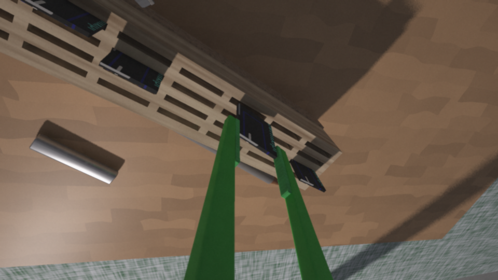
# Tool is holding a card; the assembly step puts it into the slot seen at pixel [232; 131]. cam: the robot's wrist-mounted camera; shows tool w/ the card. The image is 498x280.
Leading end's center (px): (254, 115)
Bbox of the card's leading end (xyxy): [236, 102, 270, 127]
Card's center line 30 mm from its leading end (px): (256, 144)
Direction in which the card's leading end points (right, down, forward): [-0.03, -0.53, 0.85]
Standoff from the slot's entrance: 1.8 mm
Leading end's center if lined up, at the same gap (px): (232, 132)
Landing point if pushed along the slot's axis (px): (253, 114)

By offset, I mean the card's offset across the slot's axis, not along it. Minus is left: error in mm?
15.2 mm

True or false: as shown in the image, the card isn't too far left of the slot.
True

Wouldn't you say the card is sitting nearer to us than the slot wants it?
Yes

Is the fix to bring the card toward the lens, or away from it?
Away from the lens, 6.8 mm.

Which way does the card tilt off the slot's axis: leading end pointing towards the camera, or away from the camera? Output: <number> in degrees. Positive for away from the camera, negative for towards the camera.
3

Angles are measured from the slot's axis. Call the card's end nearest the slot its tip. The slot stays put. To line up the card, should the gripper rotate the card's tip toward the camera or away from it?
Rotate the tip 3° toward the camera.
